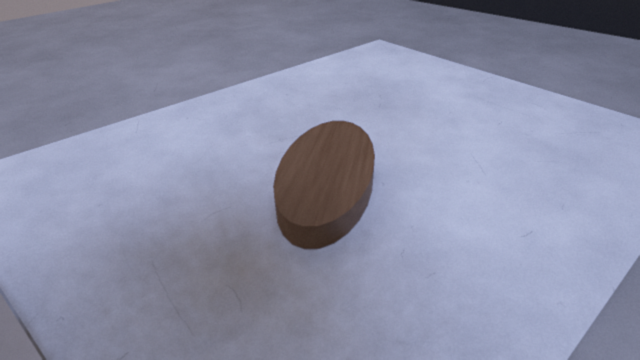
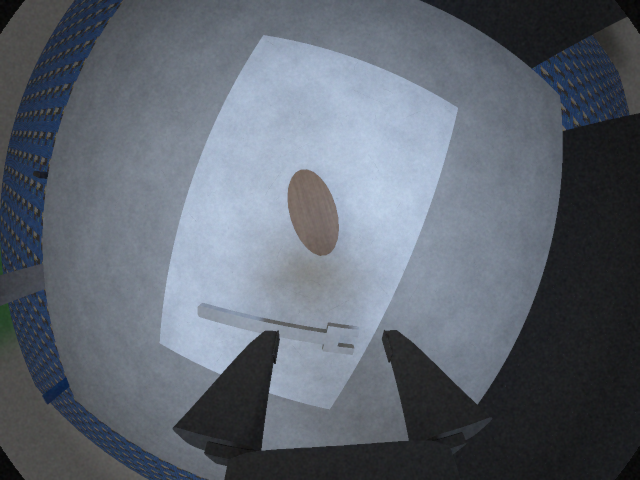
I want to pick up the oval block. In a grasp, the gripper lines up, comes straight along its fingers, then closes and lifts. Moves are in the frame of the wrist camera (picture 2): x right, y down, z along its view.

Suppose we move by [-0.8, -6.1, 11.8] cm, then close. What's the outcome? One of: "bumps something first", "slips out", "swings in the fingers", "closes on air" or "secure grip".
secure grip
